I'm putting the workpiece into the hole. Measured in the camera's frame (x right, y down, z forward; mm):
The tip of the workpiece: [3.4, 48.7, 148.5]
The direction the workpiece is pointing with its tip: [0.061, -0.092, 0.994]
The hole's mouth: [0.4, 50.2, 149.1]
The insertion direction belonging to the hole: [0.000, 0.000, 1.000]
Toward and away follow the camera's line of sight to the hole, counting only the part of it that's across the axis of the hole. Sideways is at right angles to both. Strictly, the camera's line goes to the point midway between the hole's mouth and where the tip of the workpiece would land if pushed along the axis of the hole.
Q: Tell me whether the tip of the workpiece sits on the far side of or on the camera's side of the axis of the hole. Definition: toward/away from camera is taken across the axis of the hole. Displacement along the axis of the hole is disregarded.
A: camera's side
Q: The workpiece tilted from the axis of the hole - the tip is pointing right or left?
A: right
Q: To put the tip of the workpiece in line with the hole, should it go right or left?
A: left
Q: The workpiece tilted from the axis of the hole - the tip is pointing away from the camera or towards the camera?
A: towards
